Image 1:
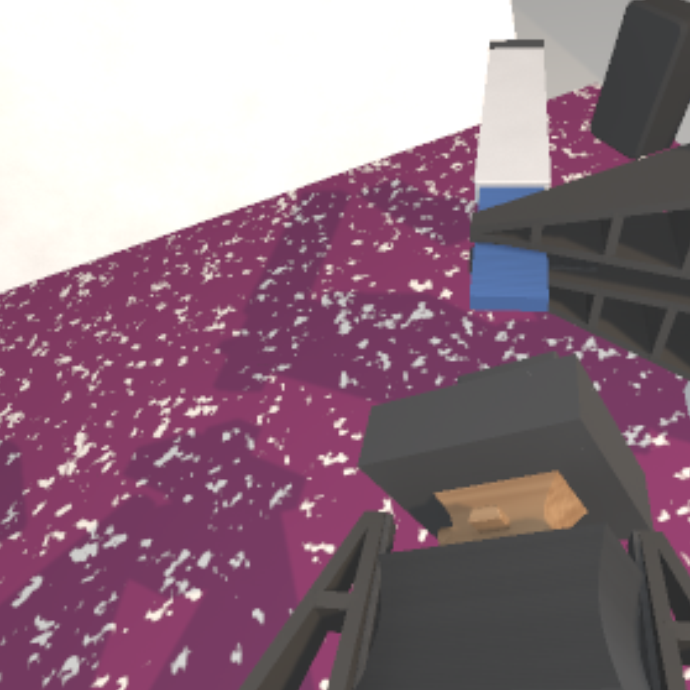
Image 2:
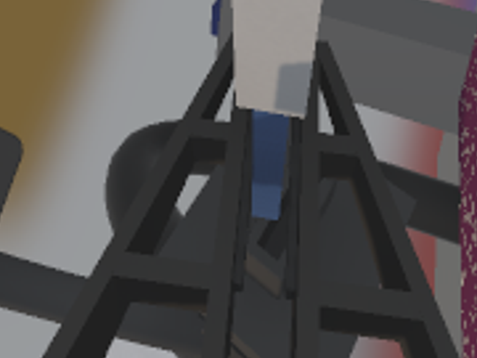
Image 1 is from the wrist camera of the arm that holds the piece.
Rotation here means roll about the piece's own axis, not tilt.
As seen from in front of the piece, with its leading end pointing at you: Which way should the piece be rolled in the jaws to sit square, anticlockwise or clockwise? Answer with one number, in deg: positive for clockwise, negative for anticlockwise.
-25
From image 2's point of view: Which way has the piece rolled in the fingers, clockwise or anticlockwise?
Clockwise
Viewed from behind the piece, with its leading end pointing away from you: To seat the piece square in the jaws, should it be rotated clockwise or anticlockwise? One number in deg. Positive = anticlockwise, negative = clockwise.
-25
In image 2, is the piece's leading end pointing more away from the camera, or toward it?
Toward
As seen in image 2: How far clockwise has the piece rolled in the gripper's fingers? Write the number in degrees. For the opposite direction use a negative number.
+25
